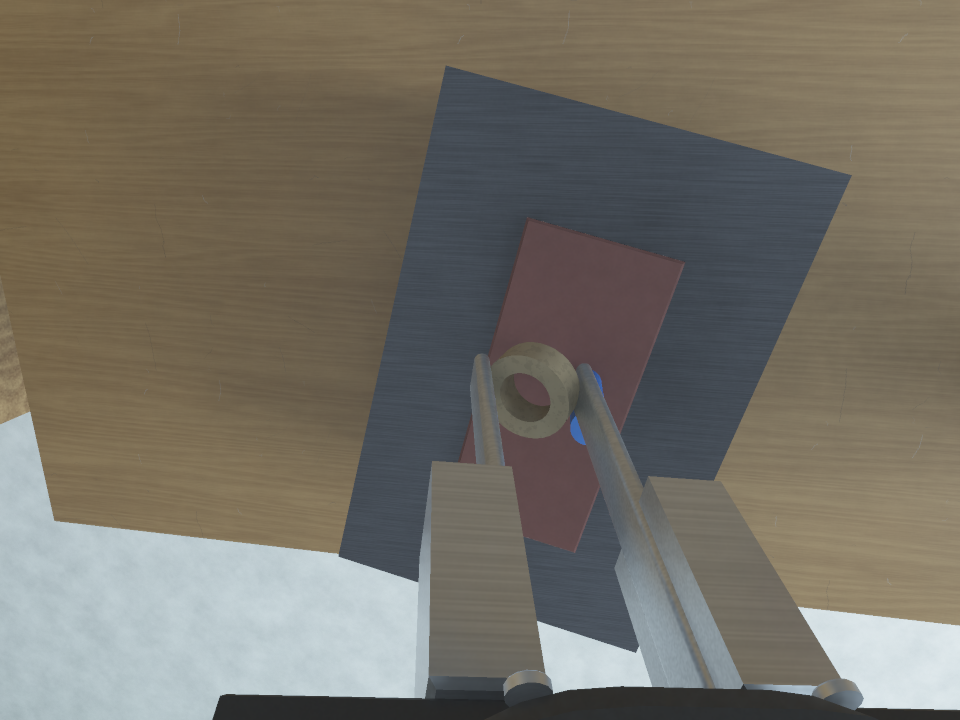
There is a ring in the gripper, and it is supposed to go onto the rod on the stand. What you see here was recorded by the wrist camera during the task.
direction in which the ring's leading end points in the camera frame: [0.45, -0.40, 0.80]
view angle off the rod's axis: 24 degrees
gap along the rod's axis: 7.3 mm
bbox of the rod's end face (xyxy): [570, 410, 608, 445]
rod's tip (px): (589, 428)
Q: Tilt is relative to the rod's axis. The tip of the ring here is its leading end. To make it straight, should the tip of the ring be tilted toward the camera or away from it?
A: The tip should be tilted 8° away from the camera.
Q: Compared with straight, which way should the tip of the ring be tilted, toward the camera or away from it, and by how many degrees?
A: Away from the camera, 8°
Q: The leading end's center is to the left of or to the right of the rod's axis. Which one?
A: left
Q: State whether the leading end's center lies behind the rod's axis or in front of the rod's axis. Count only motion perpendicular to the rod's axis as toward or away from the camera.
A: in front
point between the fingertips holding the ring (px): (530, 378)
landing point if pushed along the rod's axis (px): (539, 373)
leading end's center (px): (537, 382)
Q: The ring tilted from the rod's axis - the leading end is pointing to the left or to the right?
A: right
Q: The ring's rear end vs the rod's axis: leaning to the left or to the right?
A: left
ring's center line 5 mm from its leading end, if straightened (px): (536, 389)
